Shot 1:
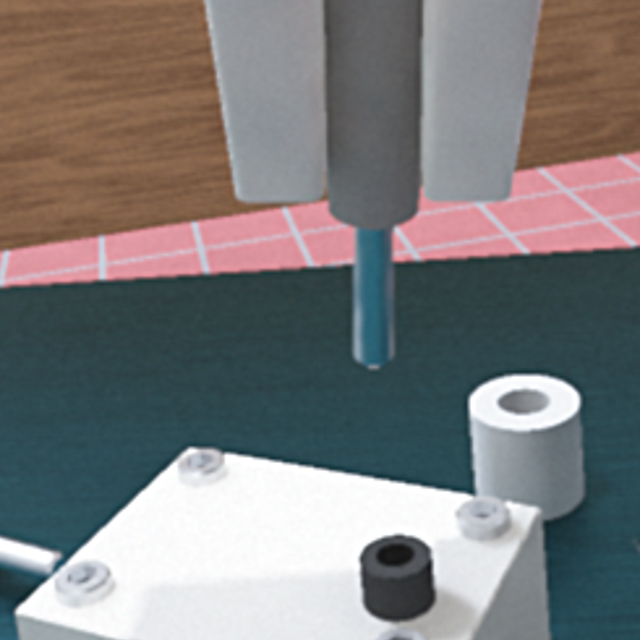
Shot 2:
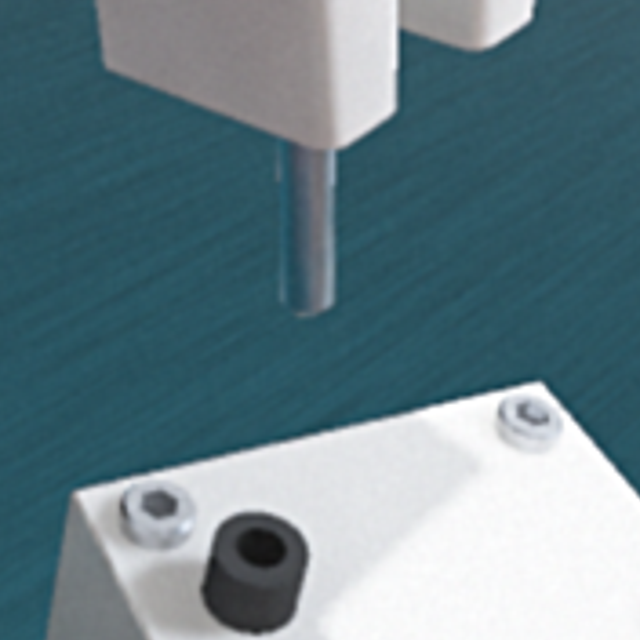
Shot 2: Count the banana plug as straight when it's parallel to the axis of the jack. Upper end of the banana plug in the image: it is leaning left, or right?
left
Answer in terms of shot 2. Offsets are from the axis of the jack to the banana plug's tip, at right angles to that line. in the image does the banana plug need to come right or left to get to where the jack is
right
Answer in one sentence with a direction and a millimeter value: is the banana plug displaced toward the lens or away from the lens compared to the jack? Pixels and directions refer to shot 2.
It is displaced 0.8 mm away from the lens.
